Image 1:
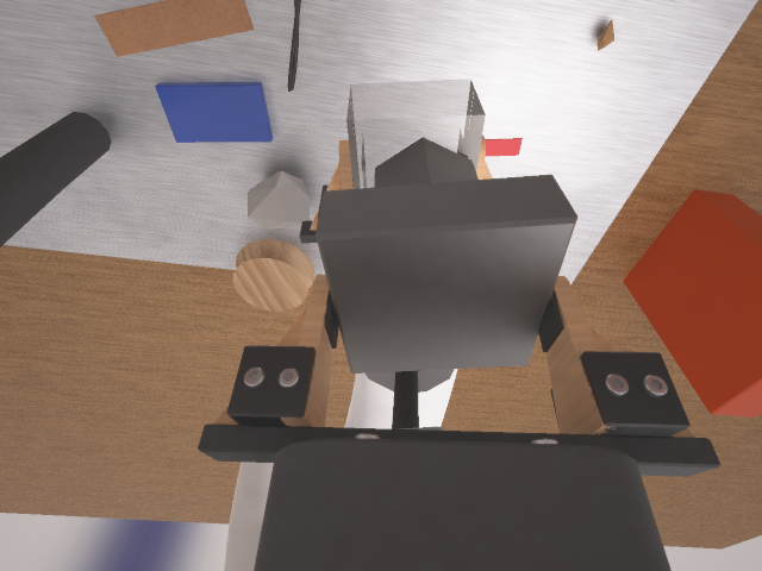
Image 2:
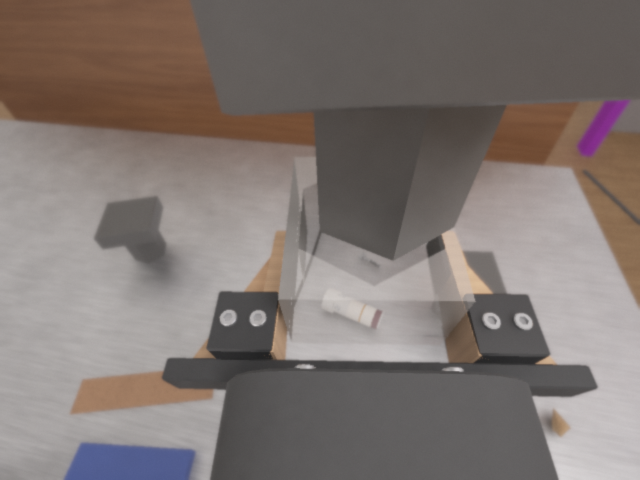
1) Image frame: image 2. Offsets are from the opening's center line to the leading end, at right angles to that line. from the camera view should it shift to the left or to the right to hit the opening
to the left
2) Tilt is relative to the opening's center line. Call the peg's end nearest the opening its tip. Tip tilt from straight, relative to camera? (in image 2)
3° toward the camera.
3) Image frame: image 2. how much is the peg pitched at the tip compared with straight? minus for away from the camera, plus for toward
+3°
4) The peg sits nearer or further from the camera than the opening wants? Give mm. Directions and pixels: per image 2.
Further, 2 mm.
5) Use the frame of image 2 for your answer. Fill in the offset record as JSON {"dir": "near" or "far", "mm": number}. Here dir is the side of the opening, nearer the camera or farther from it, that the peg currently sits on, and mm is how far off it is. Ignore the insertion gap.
{"dir": "far", "mm": 2}
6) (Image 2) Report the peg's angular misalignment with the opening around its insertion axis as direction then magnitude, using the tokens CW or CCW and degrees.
CCW 3
